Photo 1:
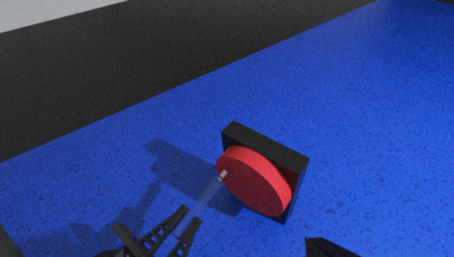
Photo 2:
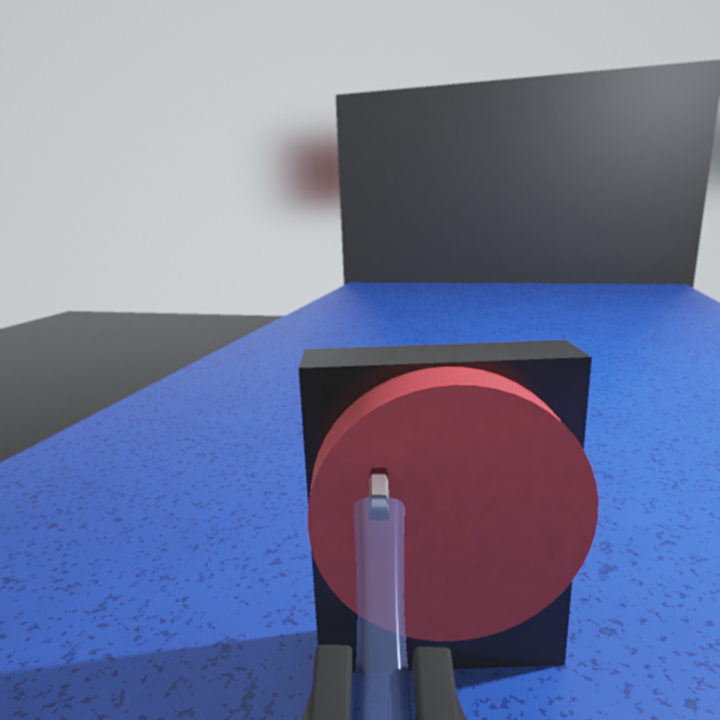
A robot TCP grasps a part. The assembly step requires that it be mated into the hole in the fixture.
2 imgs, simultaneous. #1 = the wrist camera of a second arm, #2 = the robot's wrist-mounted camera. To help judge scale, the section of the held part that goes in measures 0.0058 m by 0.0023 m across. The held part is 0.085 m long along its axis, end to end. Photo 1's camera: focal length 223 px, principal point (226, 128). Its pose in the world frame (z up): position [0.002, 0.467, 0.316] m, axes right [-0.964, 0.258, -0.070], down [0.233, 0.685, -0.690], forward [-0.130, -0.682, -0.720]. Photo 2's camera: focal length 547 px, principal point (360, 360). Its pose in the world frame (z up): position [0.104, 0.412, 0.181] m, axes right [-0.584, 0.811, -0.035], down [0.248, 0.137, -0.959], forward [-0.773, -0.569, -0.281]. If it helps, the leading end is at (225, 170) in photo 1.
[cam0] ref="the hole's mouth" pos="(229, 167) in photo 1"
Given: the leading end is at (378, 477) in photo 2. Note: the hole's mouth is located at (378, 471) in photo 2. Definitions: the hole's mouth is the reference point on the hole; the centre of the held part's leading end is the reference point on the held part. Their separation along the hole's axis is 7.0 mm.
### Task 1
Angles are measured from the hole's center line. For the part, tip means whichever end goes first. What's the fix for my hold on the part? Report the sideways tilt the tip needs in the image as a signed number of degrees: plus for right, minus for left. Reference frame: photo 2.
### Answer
-3°
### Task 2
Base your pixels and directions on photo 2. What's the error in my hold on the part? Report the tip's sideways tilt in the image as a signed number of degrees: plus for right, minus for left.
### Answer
3°
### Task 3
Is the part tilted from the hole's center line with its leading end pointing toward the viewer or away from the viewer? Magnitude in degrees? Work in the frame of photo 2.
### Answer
17° toward
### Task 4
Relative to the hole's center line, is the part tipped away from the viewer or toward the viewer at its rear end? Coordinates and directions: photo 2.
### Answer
away
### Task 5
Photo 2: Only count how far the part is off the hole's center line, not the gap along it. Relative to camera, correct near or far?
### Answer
Far
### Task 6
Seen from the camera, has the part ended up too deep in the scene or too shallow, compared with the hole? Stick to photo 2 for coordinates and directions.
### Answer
Too shallow
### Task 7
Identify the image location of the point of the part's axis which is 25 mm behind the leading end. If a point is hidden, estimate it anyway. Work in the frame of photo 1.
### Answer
(211, 189)
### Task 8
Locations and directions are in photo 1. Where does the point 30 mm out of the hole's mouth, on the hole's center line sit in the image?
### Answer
(212, 186)
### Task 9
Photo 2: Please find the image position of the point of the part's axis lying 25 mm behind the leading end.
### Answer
(379, 545)
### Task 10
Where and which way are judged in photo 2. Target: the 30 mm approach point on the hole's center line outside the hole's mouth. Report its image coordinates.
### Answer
(384, 526)
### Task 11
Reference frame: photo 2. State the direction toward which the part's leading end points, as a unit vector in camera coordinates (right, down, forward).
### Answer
[0.02, -0.55, 0.84]
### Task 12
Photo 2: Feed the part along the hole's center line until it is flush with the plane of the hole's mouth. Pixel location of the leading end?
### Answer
(377, 466)
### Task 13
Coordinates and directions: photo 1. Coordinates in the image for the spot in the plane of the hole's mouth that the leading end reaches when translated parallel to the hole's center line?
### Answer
(229, 166)
